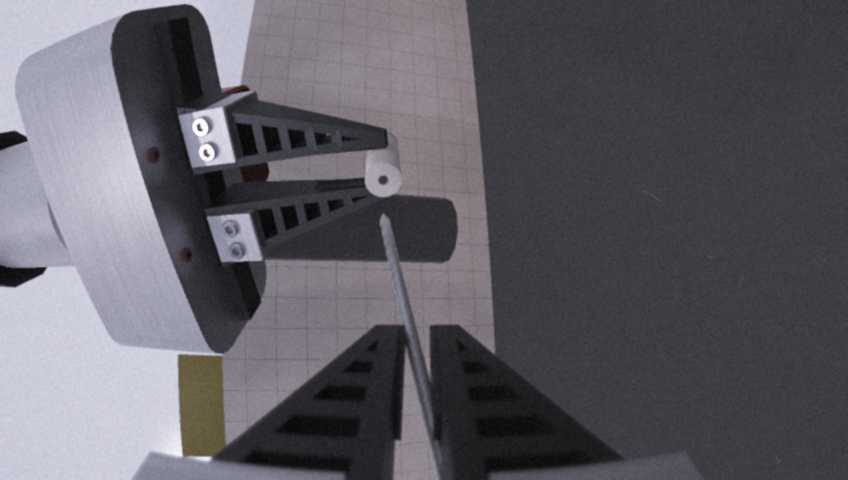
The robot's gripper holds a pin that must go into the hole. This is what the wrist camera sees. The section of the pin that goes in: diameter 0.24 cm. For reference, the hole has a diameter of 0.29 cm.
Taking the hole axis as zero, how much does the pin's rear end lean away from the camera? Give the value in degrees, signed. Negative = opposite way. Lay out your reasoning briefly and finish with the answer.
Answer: If it were straight, the pin would be seen about 27° from end-on
It's seen about 27° from end-on
Its rear end leans 27 - 27 = 0°
Answer: 0
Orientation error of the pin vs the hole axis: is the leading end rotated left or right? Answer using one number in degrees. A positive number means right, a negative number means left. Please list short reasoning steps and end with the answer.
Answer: Leading end at [383, 214]
50 mm back along its center line: [414, 351]
If it were straight, that would be at [386, 354]
The difference has a component of 28.8 px right
At about 6.21 px/mm, that's 28.8 / 6.21 = 4.6 mm
Its rear end leans asin(4.6 / 50) = 5° that way, so its leading end points left
Answer: -5
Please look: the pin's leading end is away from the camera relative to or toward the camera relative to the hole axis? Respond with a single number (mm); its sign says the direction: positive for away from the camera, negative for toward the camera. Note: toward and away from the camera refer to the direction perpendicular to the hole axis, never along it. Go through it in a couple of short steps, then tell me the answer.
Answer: Leading end at [383, 214], hole at [383, 180]
Gap along the axis ≈ 13.7 mm
Pushed straight in, it lands at [382, 192]
Its miss has a component of 12.3 px away from the camera
Scale that way ≈ 3.35 px/mm
Offset = 12.3 / 3.35 = 3.7 mm
Answer: 3.7
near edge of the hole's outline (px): [383, 175]
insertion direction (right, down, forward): [-0.08, -0.49, 0.87]
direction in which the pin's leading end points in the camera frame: [-0.17, -0.49, 0.86]
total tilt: 5°
